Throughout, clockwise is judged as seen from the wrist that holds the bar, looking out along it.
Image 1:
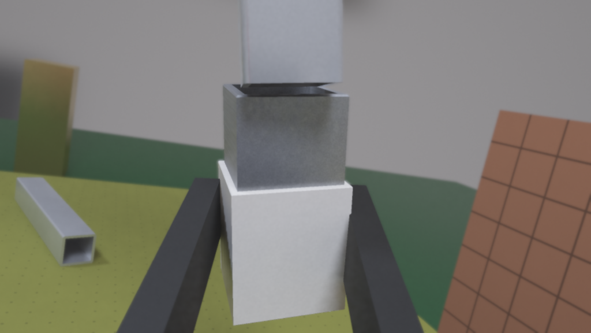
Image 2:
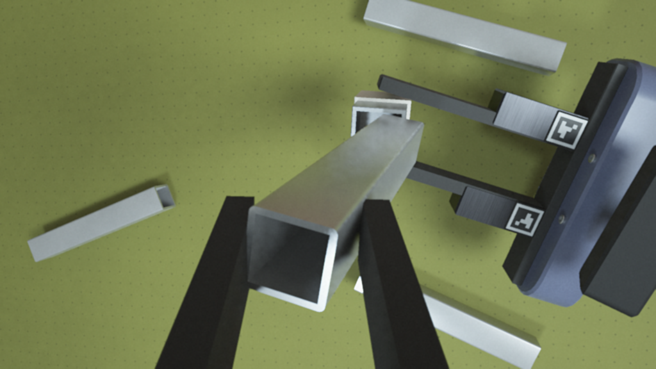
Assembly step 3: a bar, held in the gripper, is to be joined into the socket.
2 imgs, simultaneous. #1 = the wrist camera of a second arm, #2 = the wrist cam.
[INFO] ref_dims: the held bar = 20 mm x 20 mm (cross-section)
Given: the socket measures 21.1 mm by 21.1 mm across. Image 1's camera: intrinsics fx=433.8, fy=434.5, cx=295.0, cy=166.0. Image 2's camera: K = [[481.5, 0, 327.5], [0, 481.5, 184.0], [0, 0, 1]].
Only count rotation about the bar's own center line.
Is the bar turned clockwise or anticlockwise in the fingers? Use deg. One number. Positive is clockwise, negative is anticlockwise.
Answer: +7

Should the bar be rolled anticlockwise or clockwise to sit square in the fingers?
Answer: anticlockwise
